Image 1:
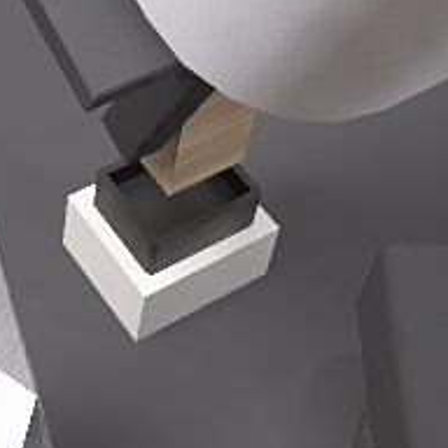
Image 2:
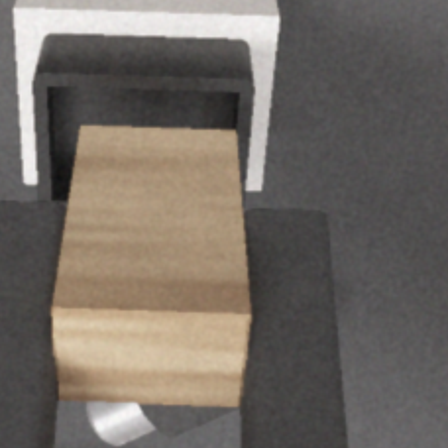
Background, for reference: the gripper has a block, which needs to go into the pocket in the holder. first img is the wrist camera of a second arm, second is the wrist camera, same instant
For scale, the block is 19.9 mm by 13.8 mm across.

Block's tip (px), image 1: (187, 157)
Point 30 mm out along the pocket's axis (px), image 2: (133, 307)
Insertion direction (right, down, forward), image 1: [-0.05, 0.69, 0.72]
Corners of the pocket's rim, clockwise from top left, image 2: (46, 85), (239, 92), (230, 206), (51, 200)

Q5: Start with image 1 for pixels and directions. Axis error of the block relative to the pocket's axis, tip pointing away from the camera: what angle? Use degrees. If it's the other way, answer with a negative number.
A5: 0
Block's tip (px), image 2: (157, 169)
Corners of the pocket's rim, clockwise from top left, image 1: (106, 174), (200, 131), (252, 190), (156, 237)
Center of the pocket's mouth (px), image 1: (179, 182)
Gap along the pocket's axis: 6.2 mm
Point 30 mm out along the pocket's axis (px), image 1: (197, 92)
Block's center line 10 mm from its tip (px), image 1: (193, 127)
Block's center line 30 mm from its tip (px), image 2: (150, 342)

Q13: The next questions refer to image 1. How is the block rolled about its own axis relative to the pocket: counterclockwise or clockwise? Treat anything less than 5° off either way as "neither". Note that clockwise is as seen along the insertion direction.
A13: neither
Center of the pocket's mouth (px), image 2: (142, 148)

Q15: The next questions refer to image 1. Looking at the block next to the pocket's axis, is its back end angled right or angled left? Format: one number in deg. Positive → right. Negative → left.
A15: 0
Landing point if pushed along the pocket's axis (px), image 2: (157, 141)
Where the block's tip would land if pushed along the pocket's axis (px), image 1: (183, 174)

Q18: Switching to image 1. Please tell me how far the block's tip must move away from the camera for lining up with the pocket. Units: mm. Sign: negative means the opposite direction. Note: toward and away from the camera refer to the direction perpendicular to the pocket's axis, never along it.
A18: -2.4
